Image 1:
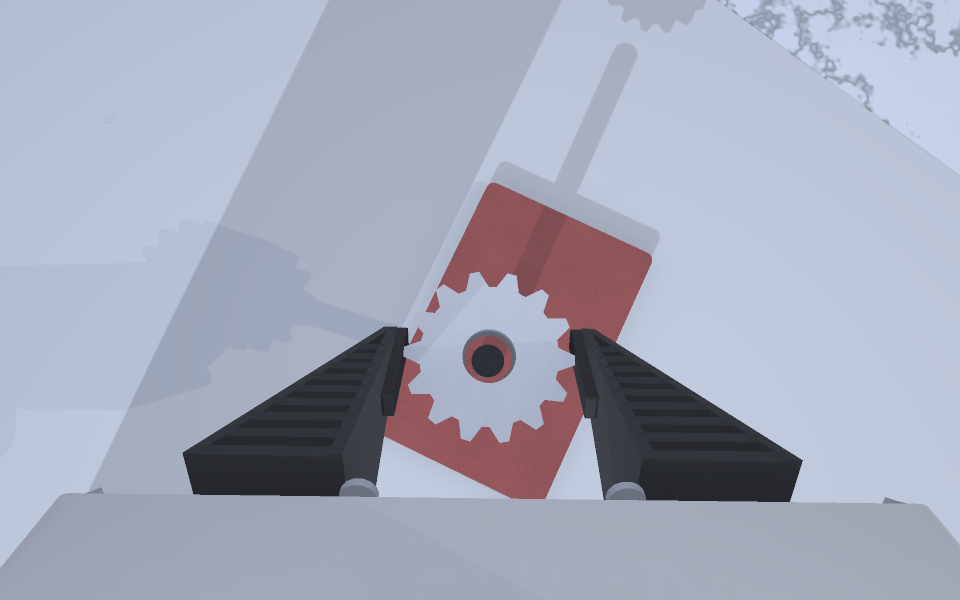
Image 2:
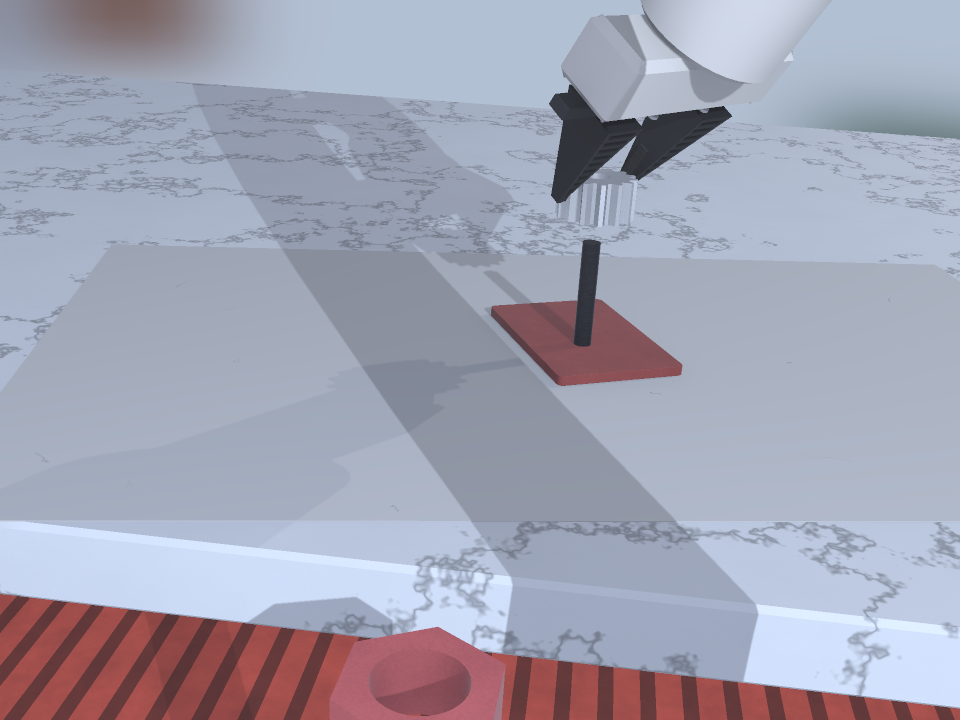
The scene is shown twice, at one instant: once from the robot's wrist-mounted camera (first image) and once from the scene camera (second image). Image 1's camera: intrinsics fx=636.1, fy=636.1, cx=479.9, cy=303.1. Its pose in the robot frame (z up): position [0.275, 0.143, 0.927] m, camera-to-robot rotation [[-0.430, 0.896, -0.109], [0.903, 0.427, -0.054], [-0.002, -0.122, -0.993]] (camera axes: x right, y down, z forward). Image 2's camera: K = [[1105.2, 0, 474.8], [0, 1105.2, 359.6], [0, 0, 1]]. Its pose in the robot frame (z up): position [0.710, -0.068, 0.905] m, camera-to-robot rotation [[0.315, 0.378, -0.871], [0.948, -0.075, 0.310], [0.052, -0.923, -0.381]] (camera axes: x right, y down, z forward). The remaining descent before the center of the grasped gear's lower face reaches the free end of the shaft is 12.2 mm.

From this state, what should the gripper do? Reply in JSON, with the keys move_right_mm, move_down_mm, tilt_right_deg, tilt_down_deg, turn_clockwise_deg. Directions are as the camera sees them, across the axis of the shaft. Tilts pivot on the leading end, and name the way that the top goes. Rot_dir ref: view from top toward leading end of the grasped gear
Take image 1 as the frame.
{"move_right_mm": 0.0, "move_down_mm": 0.0, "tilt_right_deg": 0, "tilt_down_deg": 0, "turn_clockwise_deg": 0}
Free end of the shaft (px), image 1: [487, 360]
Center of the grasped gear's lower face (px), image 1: [488, 359]
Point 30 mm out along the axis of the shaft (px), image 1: [489, 356]
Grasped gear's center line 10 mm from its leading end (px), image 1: [488, 357]
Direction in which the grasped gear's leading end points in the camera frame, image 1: [0.00, 0.12, 0.99]
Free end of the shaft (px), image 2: [591, 242]
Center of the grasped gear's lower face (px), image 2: [594, 216]
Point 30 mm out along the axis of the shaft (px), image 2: [598, 177]
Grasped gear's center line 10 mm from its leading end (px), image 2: [596, 194]
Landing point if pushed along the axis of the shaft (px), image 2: [591, 242]
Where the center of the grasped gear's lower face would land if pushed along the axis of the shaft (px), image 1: [487, 360]
